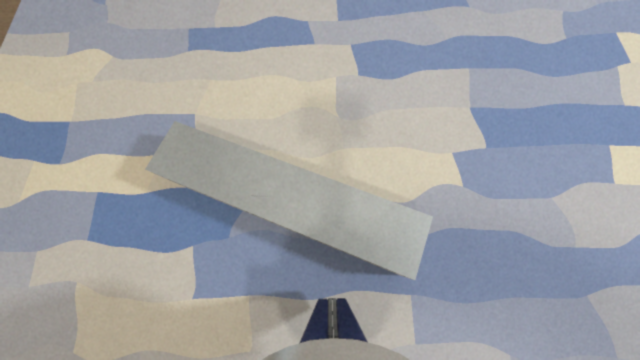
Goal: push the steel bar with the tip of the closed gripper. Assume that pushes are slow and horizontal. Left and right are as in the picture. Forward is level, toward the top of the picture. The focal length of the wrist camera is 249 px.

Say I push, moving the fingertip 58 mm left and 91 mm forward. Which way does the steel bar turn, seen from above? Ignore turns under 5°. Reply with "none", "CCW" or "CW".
CW
